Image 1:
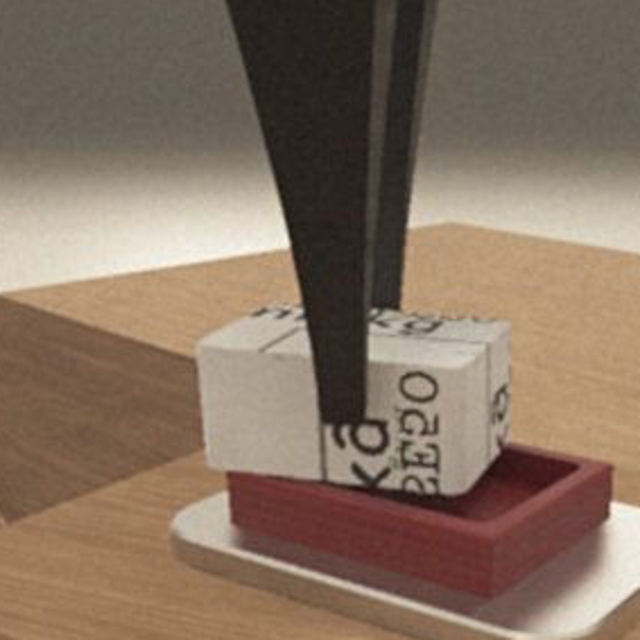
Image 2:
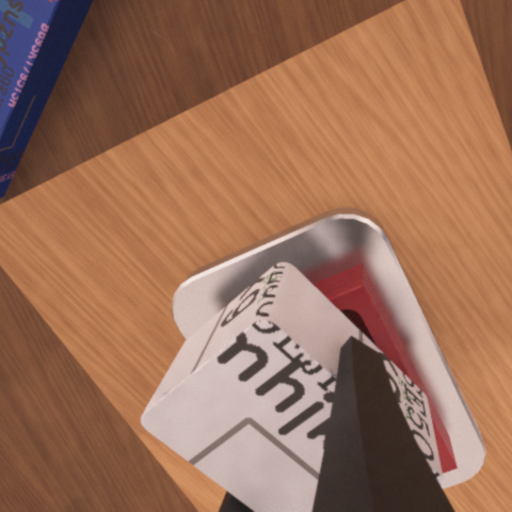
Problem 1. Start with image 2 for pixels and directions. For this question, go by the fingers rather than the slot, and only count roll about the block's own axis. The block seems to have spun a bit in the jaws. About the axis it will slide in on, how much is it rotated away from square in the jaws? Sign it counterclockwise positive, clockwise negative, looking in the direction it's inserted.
-12°
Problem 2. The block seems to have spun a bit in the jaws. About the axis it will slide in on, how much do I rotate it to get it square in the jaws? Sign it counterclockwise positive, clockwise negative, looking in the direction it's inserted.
12°
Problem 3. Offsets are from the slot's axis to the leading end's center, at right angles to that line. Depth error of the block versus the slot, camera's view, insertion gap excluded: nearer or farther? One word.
nearer
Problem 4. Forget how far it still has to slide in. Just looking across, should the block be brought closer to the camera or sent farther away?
farther away
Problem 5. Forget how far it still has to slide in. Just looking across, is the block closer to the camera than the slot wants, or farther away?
closer
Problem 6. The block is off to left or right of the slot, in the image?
Left
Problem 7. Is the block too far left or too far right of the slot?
left
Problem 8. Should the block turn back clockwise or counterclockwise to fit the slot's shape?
clockwise
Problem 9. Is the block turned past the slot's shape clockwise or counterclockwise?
counterclockwise
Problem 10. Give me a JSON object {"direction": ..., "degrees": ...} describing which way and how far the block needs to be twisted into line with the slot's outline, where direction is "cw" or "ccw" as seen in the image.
{"direction": "cw", "degrees": 17}
